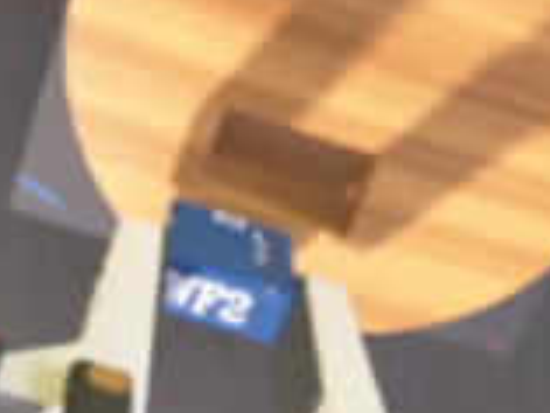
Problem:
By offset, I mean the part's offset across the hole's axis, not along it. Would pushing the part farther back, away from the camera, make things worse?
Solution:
Yes
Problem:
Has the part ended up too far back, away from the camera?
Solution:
Yes
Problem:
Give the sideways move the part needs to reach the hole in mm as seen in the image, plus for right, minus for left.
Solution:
+10.5 mm
